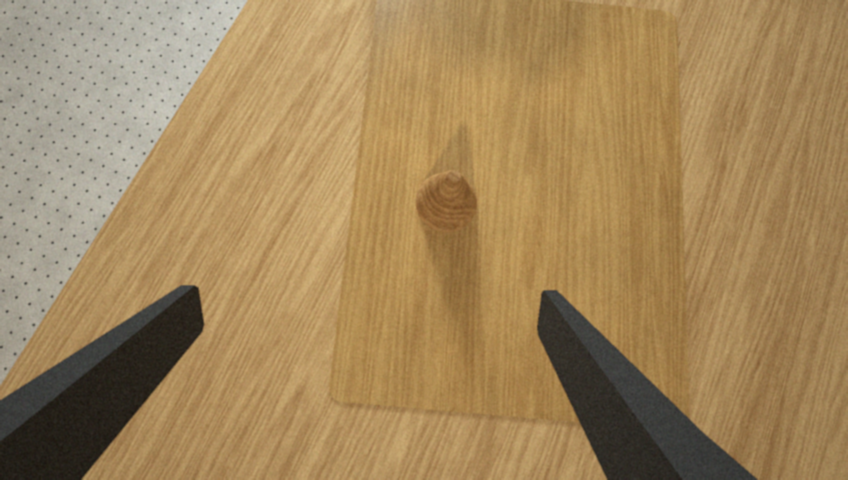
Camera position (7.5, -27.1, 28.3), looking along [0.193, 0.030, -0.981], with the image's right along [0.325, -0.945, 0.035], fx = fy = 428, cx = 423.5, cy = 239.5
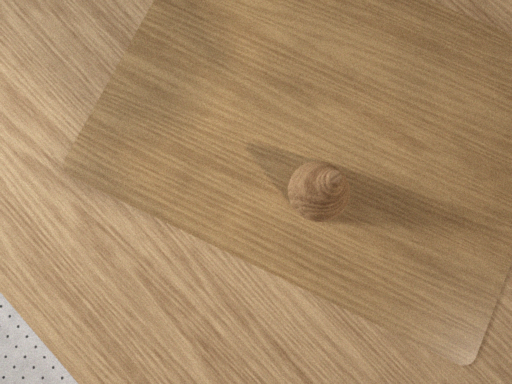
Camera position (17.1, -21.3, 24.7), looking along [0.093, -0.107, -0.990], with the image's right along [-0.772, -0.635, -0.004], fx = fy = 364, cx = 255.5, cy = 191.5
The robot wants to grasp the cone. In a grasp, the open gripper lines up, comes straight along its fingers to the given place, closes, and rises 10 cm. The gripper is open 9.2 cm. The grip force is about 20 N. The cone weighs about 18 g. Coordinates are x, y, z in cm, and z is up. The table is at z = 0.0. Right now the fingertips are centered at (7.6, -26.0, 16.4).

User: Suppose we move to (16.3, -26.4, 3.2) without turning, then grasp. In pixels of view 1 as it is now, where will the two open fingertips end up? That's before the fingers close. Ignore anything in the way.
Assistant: (371, 180) and (520, 183)

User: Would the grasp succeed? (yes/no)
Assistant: yes

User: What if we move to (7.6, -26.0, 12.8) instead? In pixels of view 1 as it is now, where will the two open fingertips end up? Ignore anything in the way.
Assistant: (249, 310) and (509, 313)

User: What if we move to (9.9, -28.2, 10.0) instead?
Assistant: (345, 277) and (559, 280)
